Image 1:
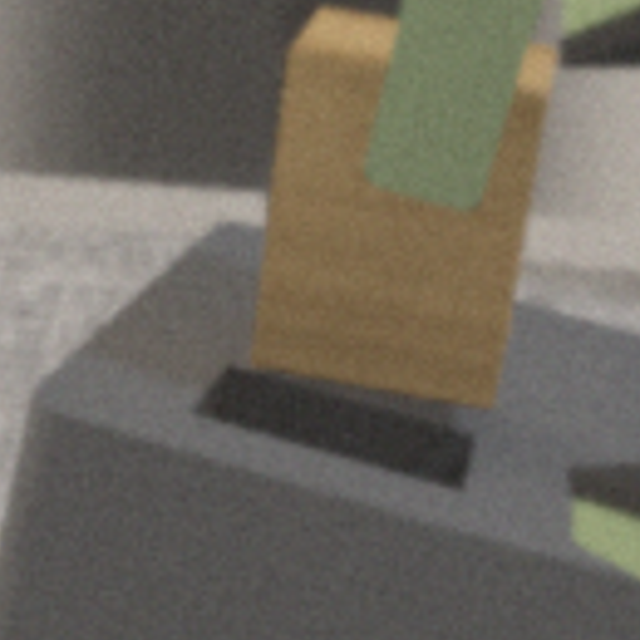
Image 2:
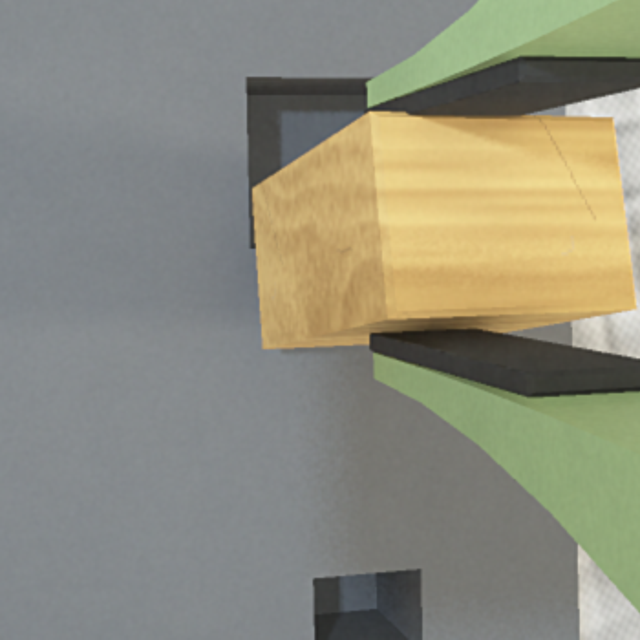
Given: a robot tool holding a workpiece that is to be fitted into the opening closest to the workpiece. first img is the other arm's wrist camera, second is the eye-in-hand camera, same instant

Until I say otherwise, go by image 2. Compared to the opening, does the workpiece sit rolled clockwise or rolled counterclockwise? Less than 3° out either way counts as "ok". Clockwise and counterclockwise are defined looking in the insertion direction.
ok

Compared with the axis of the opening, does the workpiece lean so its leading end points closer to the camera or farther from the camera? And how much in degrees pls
Closer, 6°

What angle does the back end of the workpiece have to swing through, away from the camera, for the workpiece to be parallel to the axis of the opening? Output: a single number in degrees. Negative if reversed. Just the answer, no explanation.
-6

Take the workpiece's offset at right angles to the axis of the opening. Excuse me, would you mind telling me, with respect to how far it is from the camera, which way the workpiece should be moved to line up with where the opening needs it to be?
Farther from the camera

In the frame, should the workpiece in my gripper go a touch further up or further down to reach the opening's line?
up

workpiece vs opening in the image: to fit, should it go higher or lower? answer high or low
high
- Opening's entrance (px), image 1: [339, 425]
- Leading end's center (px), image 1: [382, 357]
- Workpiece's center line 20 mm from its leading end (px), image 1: [404, 210]
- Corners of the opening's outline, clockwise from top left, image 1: [227, 363], [476, 435], [464, 492], [189, 413]
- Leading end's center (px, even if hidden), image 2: [357, 266]
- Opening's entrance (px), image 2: [357, 161]
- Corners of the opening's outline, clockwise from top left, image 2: [246, 76], [461, 78], [465, 243], [249, 248]
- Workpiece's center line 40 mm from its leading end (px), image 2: [504, 213]
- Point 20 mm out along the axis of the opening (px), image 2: [405, 151]
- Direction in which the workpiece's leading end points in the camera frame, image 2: [-0.31, 0.18, 0.93]
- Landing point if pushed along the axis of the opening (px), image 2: [345, 265]
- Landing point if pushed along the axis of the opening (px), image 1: [370, 398]

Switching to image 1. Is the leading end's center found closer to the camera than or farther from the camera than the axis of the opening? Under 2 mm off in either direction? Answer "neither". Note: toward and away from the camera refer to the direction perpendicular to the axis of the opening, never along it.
Farther

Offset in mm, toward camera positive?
-15 mm

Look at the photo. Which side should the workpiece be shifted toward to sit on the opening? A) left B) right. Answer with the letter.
A

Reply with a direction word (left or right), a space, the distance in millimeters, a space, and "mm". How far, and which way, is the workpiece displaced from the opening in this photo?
right 3 mm
